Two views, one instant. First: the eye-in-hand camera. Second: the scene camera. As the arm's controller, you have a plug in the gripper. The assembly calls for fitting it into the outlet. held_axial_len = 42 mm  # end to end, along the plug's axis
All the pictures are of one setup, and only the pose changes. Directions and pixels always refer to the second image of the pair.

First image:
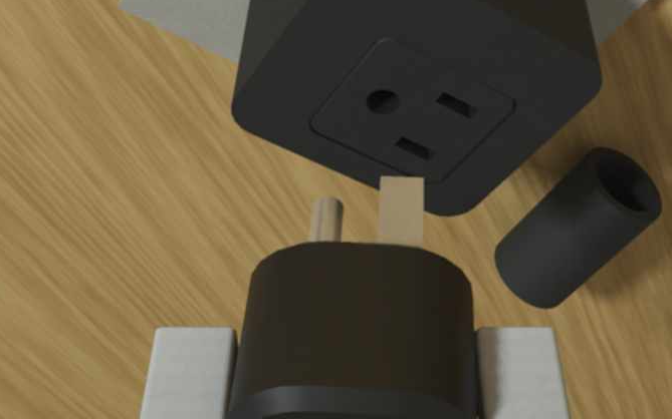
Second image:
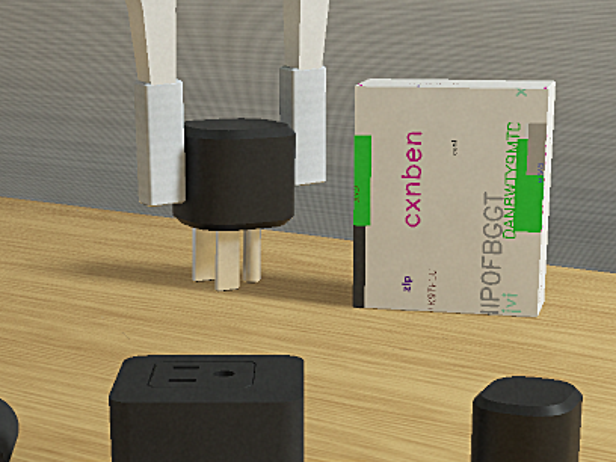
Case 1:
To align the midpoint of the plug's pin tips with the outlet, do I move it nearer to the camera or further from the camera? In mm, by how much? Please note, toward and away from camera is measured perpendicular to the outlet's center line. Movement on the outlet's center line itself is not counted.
further, 0.7 mm
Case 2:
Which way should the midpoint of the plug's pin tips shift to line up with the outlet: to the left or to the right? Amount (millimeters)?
left, 8.5 mm
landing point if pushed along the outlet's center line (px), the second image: (233, 373)
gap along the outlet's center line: 25.1 mm

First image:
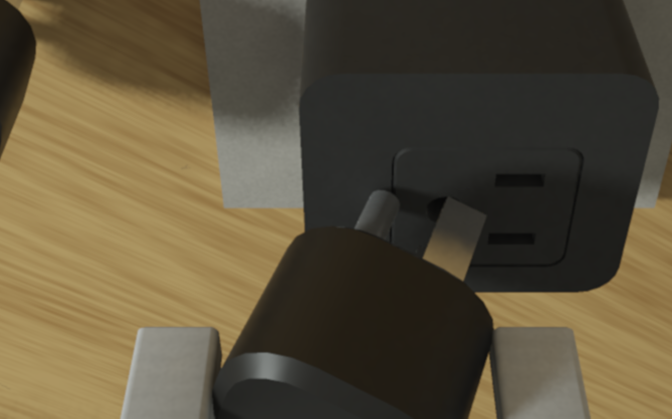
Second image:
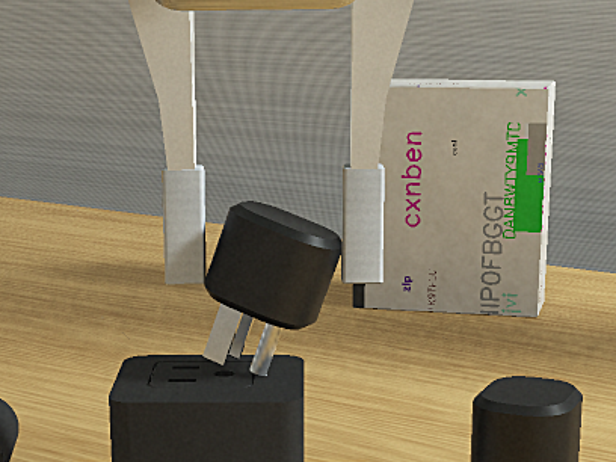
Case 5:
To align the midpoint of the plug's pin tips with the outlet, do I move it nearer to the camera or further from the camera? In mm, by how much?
further, 1.8 mm
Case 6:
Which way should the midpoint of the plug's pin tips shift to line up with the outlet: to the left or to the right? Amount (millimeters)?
left, 9.7 mm
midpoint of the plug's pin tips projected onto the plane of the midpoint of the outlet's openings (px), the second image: (238, 374)
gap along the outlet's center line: 2.7 mm

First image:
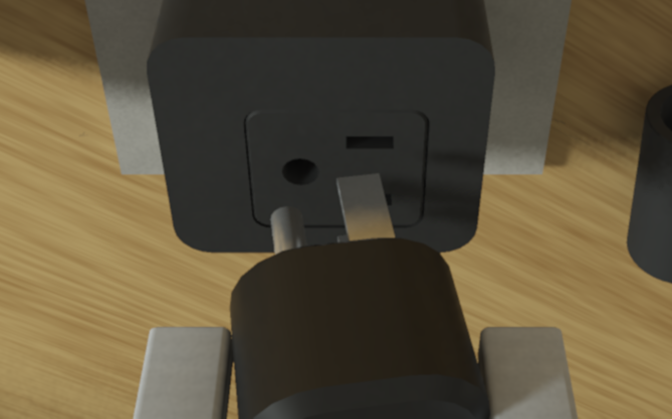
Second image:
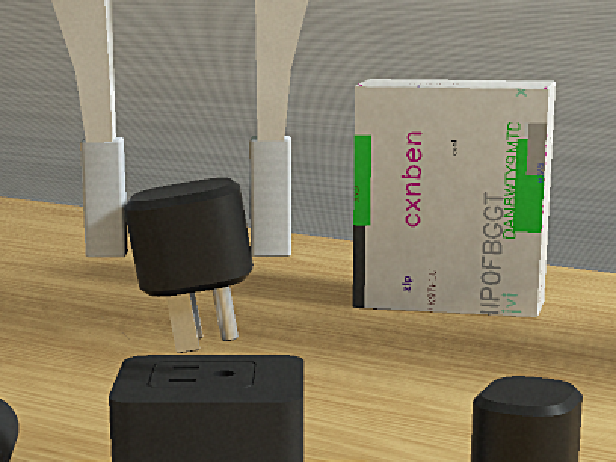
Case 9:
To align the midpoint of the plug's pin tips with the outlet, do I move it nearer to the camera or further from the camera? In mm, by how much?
further, 0.4 mm
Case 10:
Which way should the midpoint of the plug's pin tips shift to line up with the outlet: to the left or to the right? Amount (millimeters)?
left, 1.8 mm
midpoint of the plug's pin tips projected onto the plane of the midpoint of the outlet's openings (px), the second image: (209, 374)
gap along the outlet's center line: 8.9 mm
